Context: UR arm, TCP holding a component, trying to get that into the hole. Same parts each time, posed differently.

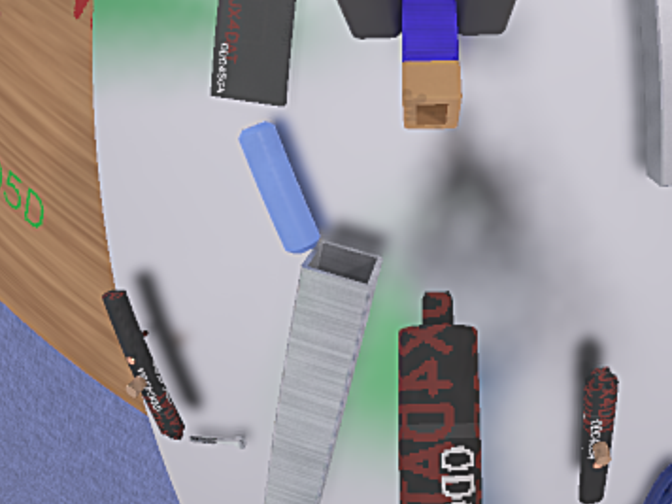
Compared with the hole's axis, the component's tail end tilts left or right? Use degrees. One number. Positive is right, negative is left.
-1
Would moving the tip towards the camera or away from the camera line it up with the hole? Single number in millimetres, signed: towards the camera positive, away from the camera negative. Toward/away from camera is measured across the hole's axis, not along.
-1
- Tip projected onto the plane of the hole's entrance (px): (431, 110)

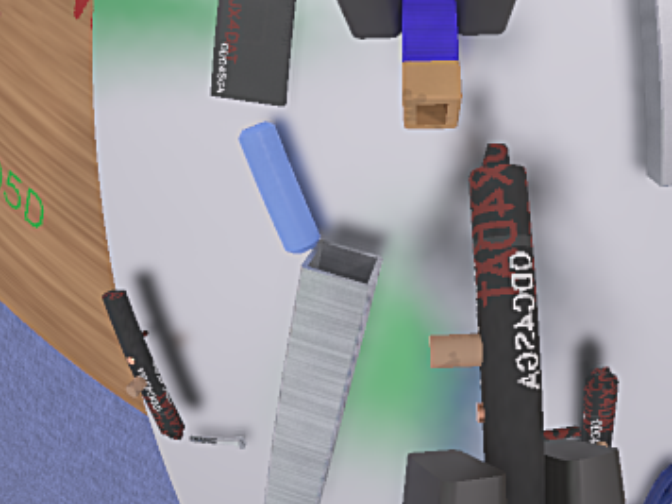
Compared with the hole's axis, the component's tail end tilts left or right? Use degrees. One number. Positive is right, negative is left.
0
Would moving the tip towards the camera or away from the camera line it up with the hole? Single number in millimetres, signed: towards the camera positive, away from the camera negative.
14
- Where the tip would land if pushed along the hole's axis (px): (494, 147)

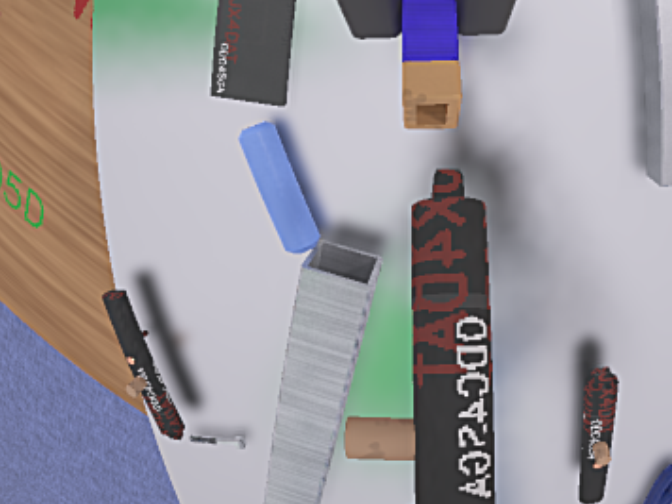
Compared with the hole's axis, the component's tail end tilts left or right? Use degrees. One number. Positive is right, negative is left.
-1
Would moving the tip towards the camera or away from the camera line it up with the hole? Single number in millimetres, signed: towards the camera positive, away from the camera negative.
-3
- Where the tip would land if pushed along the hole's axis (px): (443, 103)

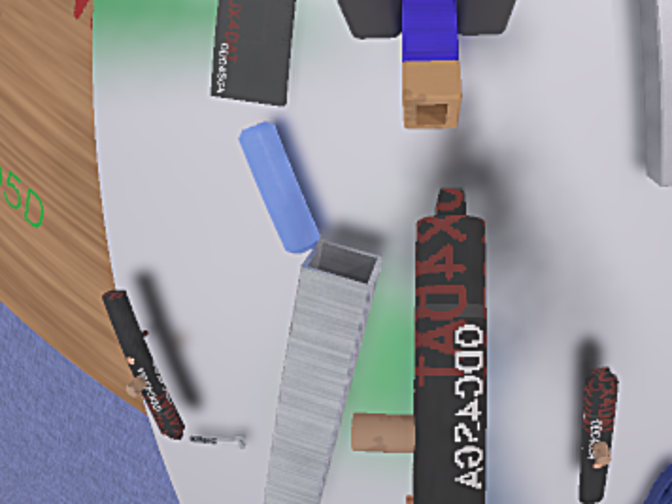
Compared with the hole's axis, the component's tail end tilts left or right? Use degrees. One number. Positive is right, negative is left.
-2
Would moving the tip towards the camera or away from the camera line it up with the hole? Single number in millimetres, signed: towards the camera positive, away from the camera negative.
2
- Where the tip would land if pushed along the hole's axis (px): (446, 121)

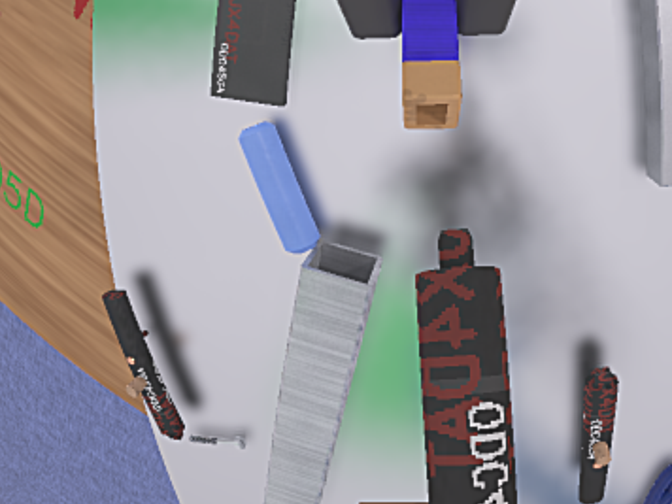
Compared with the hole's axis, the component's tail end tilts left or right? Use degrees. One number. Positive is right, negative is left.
2
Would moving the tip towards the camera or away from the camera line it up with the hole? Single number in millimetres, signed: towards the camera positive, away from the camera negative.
-9
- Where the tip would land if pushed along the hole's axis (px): (447, 84)

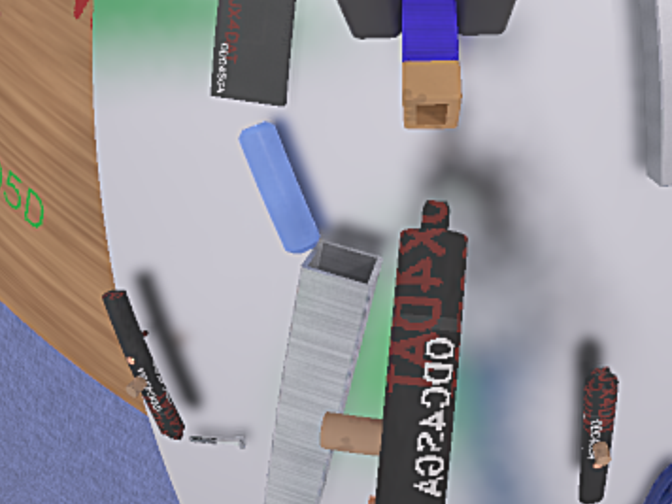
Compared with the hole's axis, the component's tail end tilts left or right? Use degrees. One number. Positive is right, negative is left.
-6
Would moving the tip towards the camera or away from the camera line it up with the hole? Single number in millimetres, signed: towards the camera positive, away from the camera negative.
4
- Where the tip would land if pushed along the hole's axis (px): (433, 126)

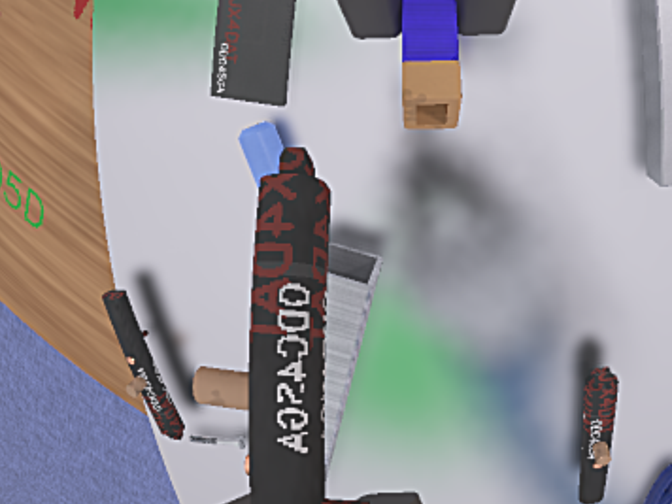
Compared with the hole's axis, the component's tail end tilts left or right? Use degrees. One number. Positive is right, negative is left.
0
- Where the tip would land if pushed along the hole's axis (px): (302, 114)

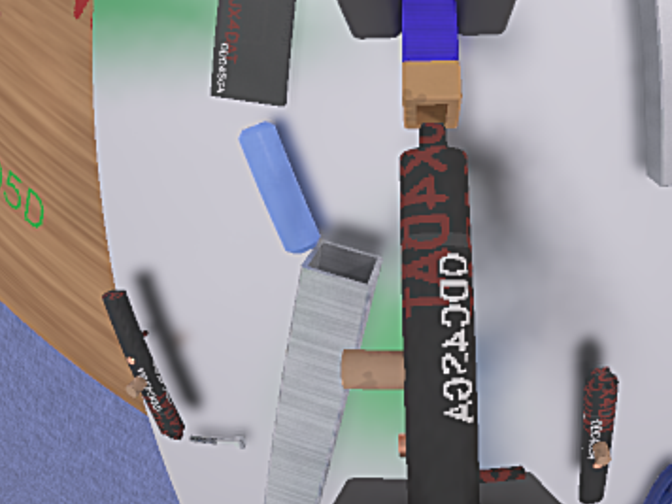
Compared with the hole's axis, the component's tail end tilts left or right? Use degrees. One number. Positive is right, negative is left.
0
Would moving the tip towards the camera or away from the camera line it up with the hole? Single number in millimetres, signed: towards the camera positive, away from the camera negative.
0
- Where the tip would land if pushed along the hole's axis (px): (431, 115)
